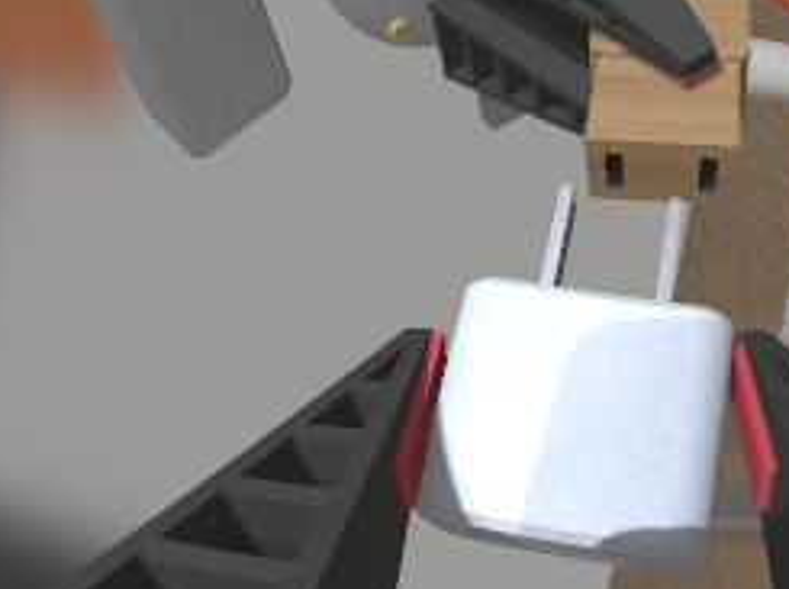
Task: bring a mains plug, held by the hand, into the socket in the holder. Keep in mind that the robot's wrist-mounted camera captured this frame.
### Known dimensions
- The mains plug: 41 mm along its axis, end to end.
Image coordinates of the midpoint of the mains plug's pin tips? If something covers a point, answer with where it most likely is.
x=622, y=202
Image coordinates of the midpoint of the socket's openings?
x=661, y=173
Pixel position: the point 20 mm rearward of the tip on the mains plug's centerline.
x=594, y=360
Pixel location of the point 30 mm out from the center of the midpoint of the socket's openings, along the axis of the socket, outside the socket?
x=642, y=371
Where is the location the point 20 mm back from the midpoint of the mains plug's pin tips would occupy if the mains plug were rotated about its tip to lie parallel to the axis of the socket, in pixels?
x=603, y=350
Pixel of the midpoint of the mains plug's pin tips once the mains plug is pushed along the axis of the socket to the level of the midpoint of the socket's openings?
x=631, y=126
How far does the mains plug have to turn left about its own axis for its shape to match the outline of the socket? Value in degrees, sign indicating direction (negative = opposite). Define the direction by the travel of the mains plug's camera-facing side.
3
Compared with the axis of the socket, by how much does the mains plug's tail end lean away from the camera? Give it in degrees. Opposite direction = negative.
9
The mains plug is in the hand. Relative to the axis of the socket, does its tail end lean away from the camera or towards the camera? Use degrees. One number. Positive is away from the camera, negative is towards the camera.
9
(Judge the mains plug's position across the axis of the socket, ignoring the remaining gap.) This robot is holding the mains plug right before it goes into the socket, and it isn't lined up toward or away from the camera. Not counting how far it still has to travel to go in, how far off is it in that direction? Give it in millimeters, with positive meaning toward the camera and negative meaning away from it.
+9 mm
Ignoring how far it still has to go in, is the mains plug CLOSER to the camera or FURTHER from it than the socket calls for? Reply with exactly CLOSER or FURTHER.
CLOSER
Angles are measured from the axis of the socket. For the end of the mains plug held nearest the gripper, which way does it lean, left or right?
left
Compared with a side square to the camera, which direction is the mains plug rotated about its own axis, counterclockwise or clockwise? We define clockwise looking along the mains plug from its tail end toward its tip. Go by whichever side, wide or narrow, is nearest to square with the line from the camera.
counterclockwise
